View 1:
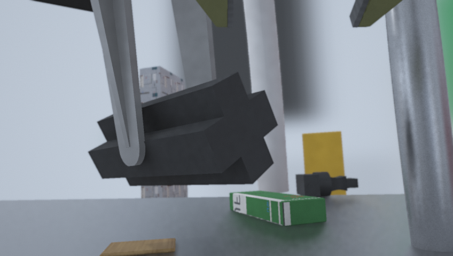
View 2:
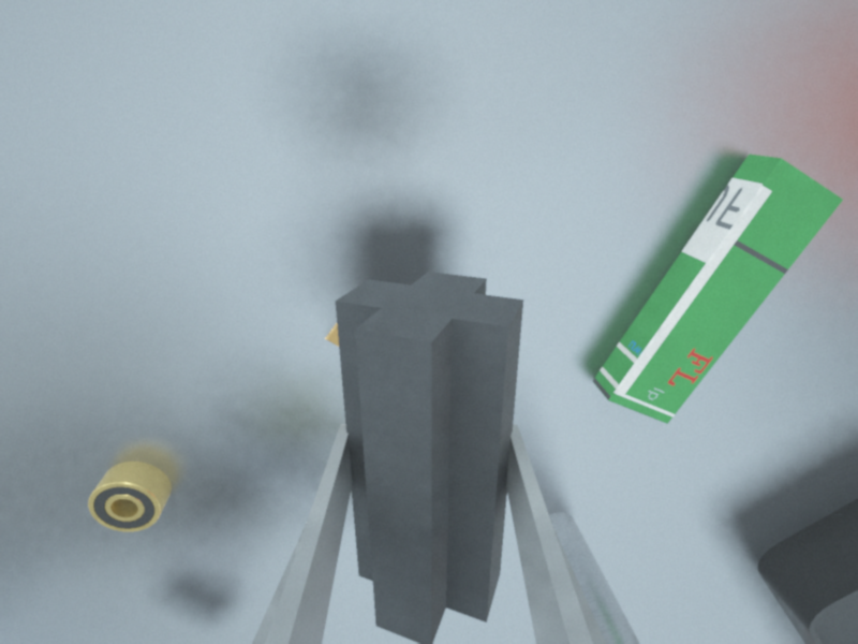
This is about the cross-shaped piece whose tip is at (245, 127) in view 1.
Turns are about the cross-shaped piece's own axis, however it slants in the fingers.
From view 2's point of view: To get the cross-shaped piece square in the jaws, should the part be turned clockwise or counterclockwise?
counterclockwise
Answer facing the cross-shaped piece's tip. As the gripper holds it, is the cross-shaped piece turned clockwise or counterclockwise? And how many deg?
21° counterclockwise
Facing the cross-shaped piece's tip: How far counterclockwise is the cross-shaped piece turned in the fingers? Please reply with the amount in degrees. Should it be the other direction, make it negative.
21
